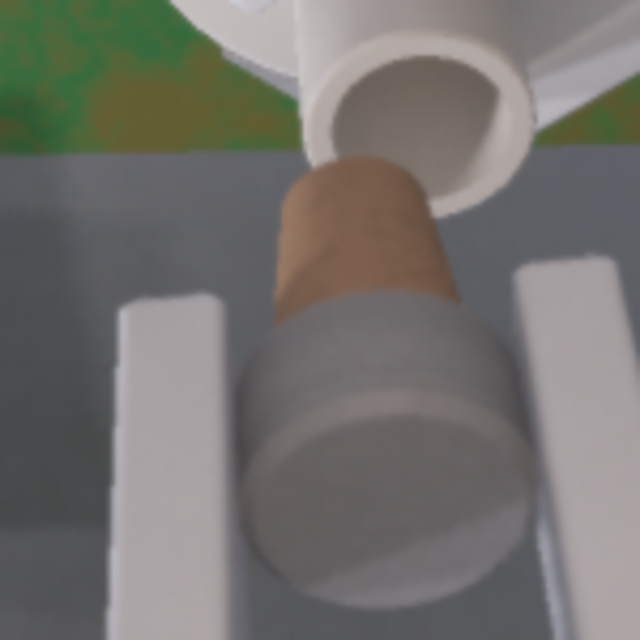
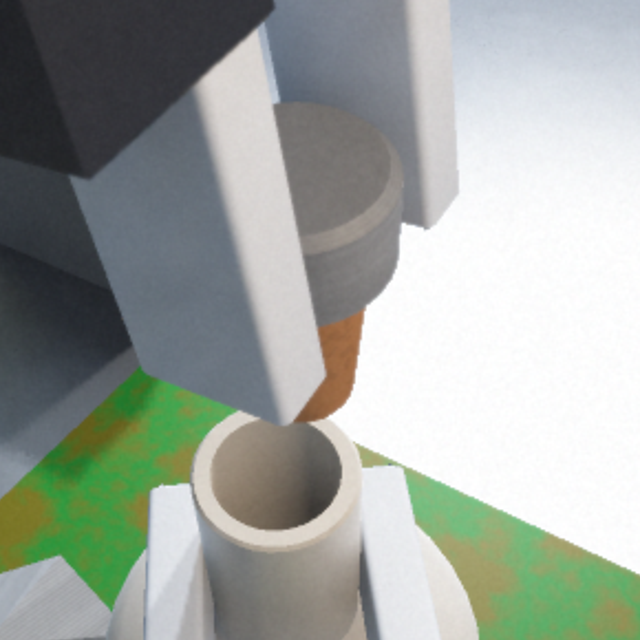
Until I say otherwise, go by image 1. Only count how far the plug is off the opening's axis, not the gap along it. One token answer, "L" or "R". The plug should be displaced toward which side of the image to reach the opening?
R
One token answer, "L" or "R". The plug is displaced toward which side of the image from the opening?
L
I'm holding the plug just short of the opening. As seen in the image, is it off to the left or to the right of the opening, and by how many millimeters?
To the left, 5.5 mm
